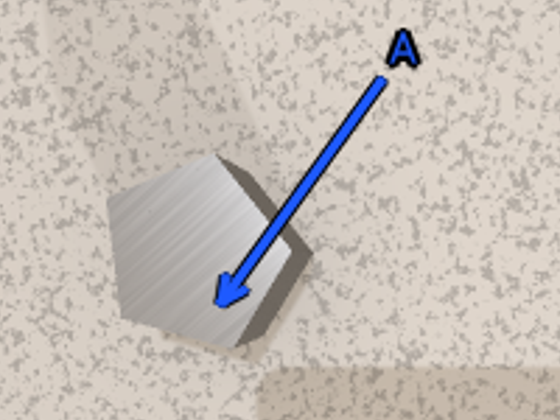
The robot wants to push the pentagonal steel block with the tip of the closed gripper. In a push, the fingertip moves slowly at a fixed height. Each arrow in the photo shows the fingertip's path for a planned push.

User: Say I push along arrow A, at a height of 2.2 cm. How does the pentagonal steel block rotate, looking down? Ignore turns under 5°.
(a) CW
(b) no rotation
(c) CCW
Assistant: a
